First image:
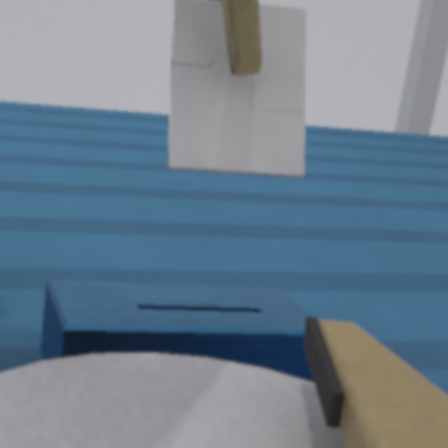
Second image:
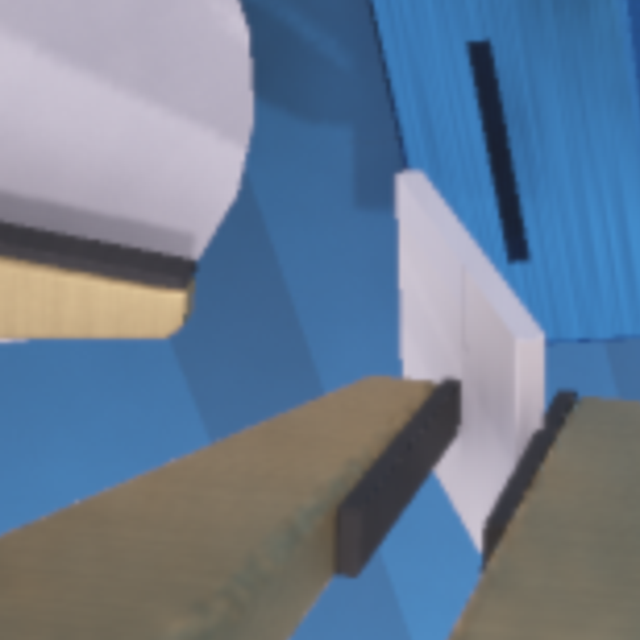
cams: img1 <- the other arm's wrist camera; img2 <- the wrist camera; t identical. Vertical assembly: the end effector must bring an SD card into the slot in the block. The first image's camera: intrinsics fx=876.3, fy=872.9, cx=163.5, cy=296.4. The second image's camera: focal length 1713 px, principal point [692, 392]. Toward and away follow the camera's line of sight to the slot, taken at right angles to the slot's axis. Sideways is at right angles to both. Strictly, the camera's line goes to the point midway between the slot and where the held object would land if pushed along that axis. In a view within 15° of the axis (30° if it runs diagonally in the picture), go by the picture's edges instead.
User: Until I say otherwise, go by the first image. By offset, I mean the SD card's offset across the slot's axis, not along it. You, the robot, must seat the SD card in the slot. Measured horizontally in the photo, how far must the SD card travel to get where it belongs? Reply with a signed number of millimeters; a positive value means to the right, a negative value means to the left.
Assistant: -3 mm
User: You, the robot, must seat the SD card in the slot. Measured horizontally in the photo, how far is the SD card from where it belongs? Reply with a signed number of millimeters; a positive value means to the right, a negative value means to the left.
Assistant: +3 mm
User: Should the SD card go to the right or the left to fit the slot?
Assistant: It should go to the left.
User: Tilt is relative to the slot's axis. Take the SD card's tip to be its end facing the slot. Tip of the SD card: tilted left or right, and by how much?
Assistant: Right by 6°
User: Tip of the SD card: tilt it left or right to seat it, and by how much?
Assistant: Left by 6°
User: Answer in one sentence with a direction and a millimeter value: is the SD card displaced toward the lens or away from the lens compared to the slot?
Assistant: It is displaced 3 mm toward the lens.
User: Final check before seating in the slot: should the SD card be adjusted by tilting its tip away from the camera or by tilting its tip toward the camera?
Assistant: It should be adjusted by tilting its tip 28° away from the camera.
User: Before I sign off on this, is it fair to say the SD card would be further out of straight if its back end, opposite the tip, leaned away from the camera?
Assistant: Yes
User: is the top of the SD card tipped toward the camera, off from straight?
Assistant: no
